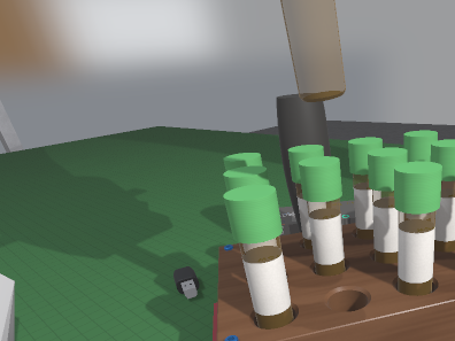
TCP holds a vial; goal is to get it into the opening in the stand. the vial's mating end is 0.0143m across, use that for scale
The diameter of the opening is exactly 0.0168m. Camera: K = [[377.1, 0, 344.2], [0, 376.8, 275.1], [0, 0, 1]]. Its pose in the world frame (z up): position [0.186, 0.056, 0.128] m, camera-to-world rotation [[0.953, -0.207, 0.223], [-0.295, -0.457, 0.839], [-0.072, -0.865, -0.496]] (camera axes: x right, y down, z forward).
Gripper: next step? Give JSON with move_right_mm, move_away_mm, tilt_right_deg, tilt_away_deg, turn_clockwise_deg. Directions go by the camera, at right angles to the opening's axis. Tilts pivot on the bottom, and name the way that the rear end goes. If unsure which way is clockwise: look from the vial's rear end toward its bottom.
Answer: {"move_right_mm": 2.4, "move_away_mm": 4.3, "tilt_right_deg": 4, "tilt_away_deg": 7, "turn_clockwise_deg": 0}

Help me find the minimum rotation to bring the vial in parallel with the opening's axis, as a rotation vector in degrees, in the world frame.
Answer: [-6, 6, 0]

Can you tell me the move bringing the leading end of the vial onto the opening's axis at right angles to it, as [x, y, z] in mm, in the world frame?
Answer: [3.4, 3.5, 0.0]

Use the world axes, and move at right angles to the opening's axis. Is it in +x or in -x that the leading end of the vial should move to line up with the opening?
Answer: +x

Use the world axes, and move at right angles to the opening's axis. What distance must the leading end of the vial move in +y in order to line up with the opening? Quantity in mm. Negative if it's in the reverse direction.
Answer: 3.5

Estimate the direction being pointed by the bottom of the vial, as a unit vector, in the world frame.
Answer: [0.10, 0.10, -0.99]
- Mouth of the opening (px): [347, 298]
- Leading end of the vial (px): [323, 96]
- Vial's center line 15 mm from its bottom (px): [313, 38]
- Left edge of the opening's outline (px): [327, 299]
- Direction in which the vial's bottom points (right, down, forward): [0.14, 0.79, 0.60]
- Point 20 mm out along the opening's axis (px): [344, 254]
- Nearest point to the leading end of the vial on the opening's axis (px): [330, 94]
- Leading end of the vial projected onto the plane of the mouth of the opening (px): [342, 304]
